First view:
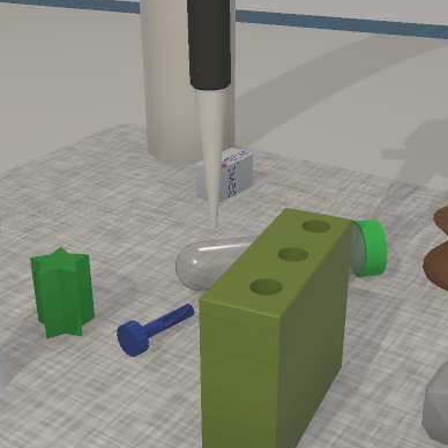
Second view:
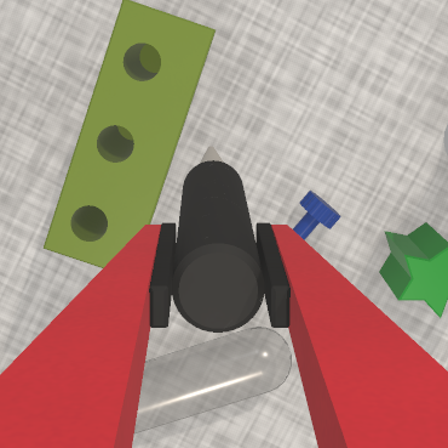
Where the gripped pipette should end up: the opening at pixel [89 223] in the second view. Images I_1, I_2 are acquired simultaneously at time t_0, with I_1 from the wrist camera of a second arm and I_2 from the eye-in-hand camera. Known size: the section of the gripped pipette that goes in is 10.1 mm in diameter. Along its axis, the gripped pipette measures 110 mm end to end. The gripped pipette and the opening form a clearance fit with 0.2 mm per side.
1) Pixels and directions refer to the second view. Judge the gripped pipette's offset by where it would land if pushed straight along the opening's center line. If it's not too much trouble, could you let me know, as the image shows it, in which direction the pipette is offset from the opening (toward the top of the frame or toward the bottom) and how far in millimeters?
Toward the top of the frame, 22.5 mm

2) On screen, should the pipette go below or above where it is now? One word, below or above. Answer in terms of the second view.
below

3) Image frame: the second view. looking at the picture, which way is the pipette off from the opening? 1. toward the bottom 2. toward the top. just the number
2

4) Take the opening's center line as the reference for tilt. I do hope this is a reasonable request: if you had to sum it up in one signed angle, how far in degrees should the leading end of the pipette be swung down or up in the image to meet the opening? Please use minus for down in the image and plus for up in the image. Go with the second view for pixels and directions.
-2°

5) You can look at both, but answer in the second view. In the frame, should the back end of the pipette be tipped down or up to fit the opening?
up

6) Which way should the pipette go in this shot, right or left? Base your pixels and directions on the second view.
It should go left.

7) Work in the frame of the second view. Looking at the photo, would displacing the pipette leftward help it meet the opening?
Yes

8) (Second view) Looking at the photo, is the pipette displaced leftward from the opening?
No
